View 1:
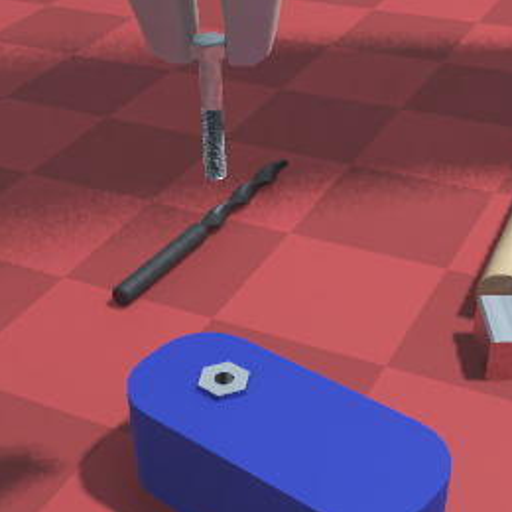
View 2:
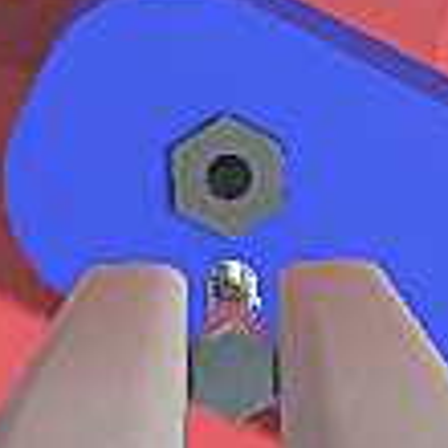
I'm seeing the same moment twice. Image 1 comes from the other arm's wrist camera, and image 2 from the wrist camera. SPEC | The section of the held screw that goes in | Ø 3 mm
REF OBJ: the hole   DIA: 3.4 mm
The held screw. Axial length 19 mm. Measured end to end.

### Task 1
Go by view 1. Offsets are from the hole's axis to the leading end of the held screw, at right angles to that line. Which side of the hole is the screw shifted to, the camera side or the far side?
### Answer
The far side, 0.8 mm.
